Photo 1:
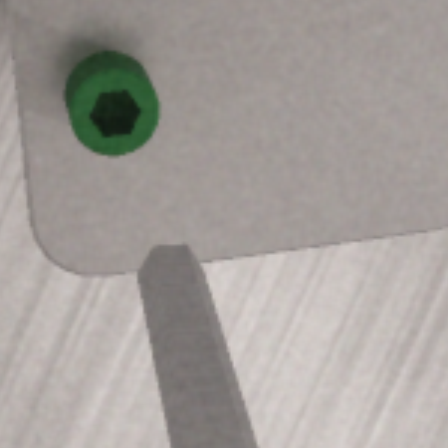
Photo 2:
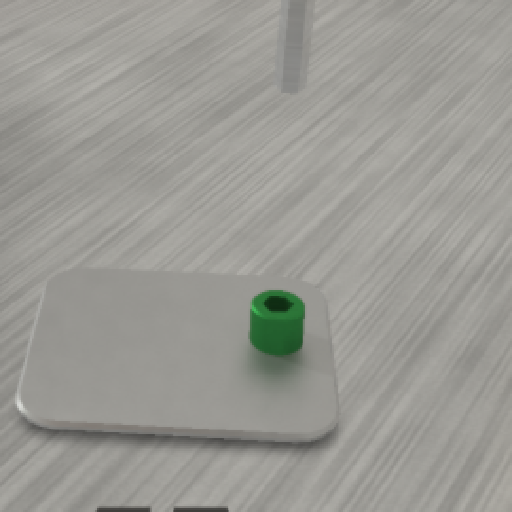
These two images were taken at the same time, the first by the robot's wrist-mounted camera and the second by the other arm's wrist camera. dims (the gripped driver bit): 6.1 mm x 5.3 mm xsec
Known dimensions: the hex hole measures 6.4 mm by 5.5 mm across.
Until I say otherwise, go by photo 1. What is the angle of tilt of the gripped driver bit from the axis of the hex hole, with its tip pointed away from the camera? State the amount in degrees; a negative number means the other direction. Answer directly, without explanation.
1
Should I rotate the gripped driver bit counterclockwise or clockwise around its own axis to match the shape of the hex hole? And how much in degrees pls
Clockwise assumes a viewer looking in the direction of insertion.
Counterclockwise, 4 degrees
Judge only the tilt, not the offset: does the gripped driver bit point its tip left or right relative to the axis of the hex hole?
Right
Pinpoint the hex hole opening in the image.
(115, 113)
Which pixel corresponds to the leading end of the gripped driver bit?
(170, 271)
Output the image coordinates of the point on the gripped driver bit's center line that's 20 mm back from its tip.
(195, 370)
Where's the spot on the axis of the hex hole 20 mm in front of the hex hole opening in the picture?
(135, 170)
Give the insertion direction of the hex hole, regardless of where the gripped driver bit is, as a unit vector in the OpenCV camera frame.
[-0.16, -0.16, 0.97]
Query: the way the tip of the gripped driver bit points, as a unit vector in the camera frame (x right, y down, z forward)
[-0.12, -0.15, 0.98]
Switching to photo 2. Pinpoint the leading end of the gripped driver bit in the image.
(289, 87)
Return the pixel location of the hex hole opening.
(278, 303)
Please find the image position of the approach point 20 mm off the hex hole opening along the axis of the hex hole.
(282, 216)
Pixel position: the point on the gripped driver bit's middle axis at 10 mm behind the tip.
(294, 38)
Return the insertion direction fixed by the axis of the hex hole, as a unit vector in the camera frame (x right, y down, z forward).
[0.00, 0.93, 0.37]
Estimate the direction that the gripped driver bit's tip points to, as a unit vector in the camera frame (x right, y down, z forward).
[-0.04, 0.92, 0.39]
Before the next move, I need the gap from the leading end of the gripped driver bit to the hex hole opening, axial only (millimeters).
47.2 mm
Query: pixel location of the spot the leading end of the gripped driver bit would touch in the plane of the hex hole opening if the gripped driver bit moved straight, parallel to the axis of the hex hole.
(278, 303)
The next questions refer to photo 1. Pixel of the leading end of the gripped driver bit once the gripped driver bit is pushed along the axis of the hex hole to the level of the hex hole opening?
(115, 113)
